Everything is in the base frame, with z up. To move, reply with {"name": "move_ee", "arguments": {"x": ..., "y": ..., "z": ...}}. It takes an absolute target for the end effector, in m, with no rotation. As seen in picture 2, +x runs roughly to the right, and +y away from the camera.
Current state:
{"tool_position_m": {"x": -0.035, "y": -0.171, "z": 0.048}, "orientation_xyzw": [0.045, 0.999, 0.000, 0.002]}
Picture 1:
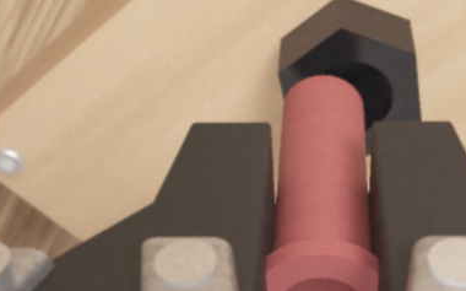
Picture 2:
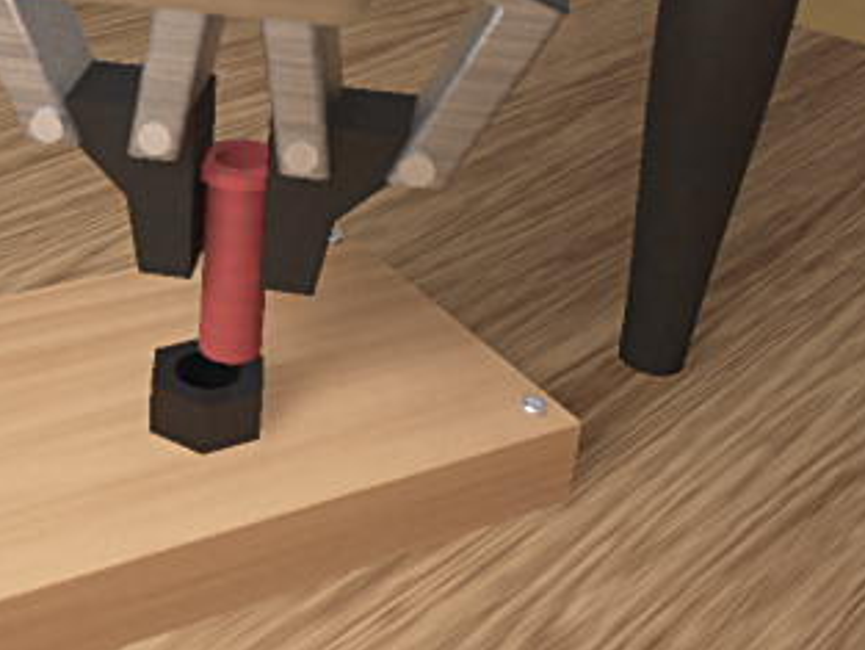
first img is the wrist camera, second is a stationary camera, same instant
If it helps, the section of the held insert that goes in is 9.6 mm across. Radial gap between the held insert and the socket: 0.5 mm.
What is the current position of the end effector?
{"x": -0.035, "y": -0.171, "z": 0.048}

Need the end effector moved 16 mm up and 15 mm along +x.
{"name": "move_ee", "arguments": {"x": -0.020, "y": -0.171, "z": 0.064}}

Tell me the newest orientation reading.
[0.045, 0.999, 0.000, 0.002]

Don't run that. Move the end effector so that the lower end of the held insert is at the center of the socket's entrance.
{"name": "move_ee", "arguments": {"x": -0.038, "y": -0.168, "z": 0.041}}
